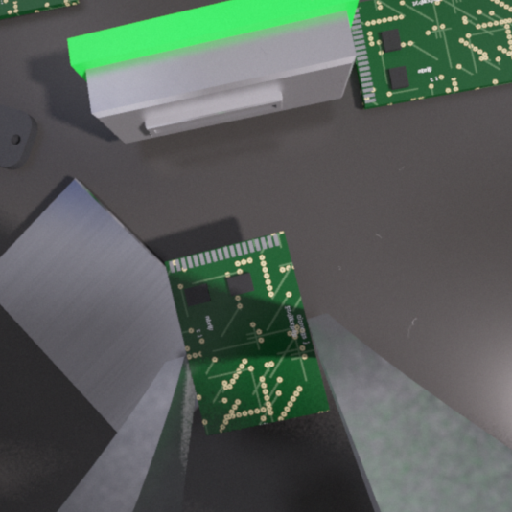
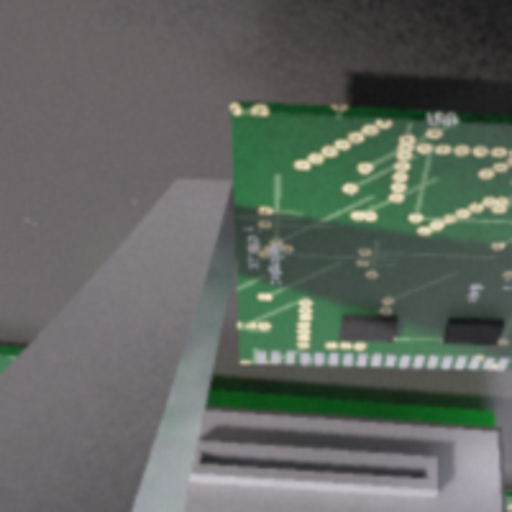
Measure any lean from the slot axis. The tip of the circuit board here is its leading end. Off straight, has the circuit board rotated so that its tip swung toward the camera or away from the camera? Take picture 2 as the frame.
Toward the camera
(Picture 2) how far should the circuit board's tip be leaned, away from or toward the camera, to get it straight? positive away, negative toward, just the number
+2°
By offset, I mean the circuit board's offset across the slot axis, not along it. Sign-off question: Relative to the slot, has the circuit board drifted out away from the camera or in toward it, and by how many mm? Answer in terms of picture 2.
Out away from the camera, 4.1 mm
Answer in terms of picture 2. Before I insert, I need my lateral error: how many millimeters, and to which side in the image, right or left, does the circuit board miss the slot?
3.3 mm, right
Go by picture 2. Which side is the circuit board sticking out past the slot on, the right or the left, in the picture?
right
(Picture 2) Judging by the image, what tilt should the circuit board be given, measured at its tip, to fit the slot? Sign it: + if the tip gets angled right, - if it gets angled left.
-5°
